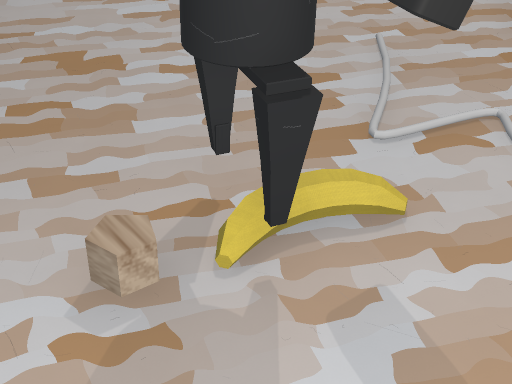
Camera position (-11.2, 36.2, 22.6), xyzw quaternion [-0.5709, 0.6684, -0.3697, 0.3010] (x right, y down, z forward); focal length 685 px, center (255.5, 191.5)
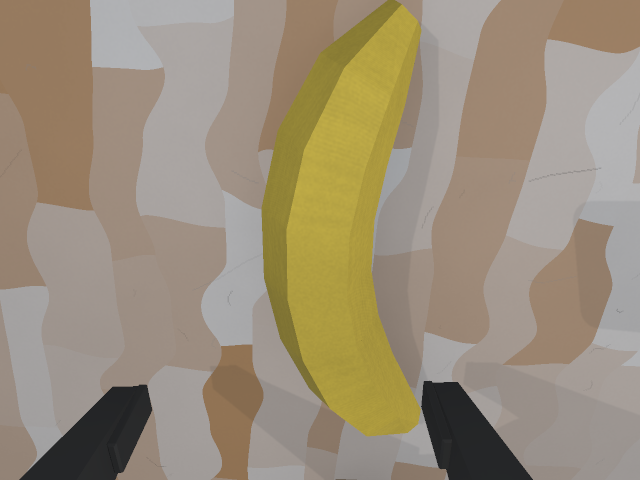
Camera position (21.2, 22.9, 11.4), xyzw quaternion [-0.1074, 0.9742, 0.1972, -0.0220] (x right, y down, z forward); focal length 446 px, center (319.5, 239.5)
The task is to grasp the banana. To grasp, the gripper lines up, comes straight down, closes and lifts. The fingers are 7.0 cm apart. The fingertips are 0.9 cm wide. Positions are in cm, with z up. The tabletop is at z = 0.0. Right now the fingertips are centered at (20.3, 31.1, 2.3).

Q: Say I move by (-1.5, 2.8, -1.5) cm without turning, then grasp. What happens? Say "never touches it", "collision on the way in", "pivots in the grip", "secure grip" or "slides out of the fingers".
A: slides out of the fingers
